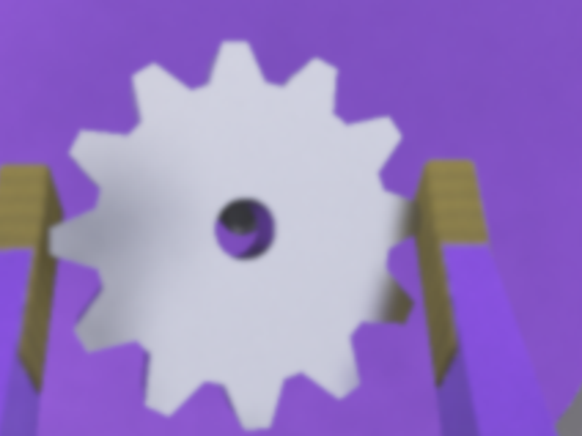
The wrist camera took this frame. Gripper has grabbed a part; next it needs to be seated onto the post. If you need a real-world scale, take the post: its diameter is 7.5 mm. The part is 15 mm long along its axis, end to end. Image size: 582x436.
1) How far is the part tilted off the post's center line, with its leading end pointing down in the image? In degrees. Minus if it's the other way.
0.7

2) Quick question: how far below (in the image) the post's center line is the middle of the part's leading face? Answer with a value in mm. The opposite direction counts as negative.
2.1

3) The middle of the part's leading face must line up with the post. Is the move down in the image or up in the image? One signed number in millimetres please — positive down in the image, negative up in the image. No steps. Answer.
-2.1
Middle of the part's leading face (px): (229, 227)
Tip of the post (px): (242, 212)
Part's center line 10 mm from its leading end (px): (239, 228)
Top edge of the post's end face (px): (242, 197)
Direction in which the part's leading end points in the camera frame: [-0.17, 0.17, 0.97]

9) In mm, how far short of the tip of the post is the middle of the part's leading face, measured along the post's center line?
Hard to tell when looking along the axis: probably 0 to 14 mm. A side view would help.
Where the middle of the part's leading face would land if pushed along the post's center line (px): (227, 225)
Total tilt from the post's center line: 6.1 degrees
